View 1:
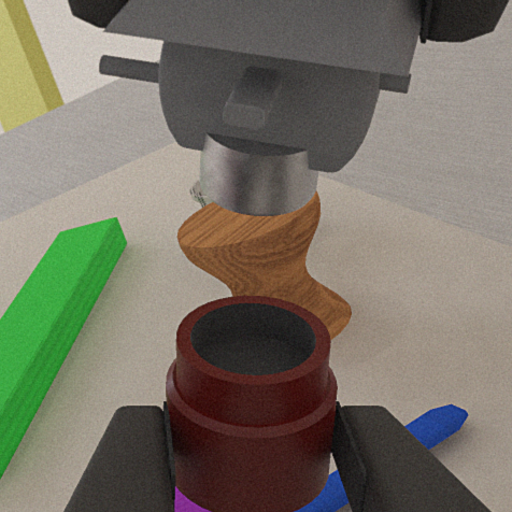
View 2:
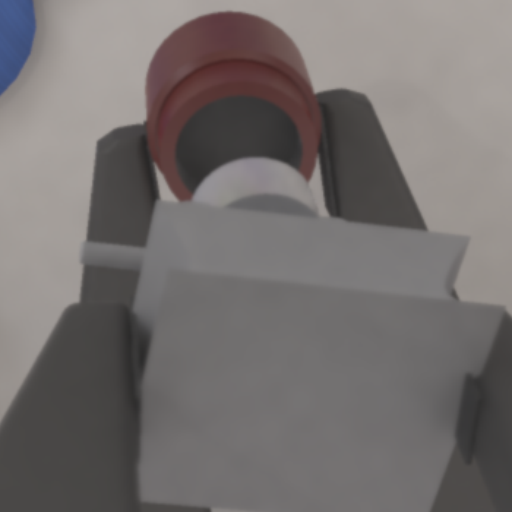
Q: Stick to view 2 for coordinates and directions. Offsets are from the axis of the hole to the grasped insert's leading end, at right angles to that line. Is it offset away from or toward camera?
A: Toward

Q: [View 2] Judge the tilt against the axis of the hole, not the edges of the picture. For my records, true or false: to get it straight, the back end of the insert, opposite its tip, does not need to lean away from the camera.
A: True

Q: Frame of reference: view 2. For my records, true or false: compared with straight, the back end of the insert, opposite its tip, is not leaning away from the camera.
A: False

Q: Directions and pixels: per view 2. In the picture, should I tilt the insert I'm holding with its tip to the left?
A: No
